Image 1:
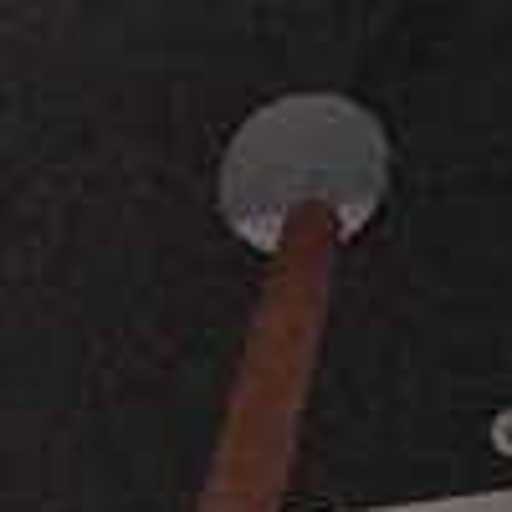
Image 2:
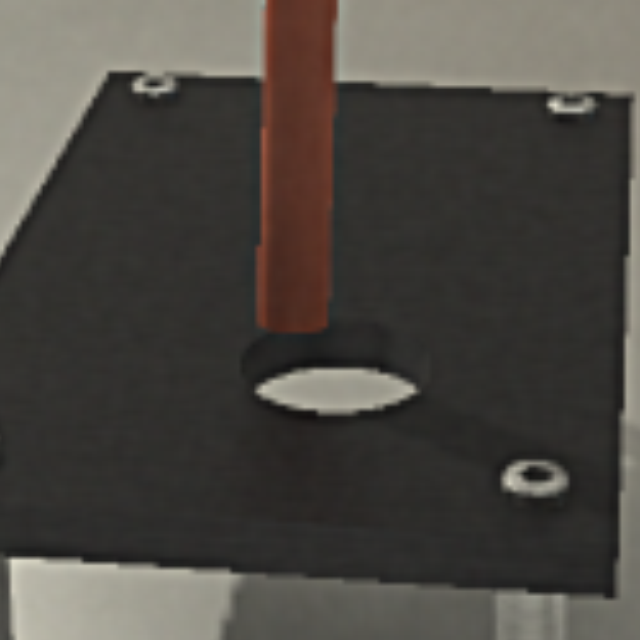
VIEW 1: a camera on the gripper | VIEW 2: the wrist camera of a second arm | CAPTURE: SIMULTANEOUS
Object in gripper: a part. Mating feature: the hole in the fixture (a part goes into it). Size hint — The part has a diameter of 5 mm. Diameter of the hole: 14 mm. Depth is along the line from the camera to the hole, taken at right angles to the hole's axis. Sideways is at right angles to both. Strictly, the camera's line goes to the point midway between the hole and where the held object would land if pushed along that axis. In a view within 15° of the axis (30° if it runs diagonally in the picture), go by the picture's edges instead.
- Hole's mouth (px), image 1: [306, 182]
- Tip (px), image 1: [312, 231]
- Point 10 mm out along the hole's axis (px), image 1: [319, 214]
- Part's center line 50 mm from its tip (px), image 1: [257, 439]
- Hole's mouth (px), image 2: [336, 363]
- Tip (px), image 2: [293, 322]
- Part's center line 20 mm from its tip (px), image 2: [300, 48]
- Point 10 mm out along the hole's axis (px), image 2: [336, 237]
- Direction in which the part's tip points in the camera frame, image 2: [-0.03, 0.98, 0.21]
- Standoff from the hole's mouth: 3.1 mm
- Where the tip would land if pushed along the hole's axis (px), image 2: [293, 360]
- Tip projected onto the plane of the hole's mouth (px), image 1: [308, 221]
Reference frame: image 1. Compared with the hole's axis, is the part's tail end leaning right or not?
No
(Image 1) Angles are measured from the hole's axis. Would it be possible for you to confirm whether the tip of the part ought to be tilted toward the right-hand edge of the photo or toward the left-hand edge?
It ought to be tilted toward the left-hand edge.
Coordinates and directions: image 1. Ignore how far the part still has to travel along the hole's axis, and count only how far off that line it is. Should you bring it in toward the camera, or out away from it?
In toward the camera
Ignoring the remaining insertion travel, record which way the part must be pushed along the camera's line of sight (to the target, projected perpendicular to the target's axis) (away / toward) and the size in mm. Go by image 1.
Toward, 3.0 mm
